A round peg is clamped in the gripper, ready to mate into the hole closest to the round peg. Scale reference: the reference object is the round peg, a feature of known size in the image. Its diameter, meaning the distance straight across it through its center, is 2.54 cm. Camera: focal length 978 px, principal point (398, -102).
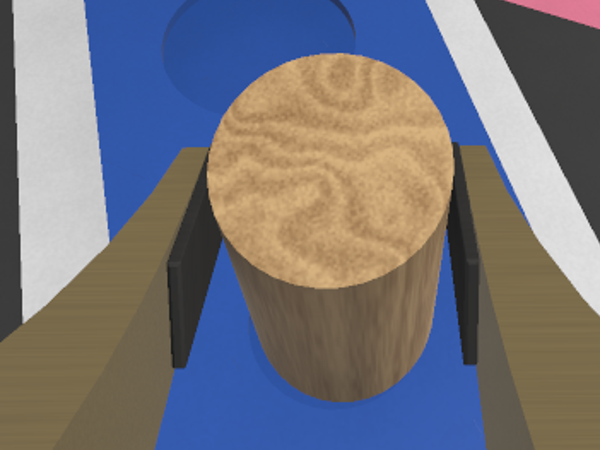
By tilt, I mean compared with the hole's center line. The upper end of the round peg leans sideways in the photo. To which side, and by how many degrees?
Left, 2°
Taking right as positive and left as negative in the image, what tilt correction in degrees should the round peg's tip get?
-2°
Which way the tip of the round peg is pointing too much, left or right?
It points too much to the right.
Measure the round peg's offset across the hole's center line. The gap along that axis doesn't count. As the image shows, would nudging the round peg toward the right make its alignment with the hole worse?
Yes
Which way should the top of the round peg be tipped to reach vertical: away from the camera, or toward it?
away
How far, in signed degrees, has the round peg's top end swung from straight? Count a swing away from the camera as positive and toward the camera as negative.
-11°
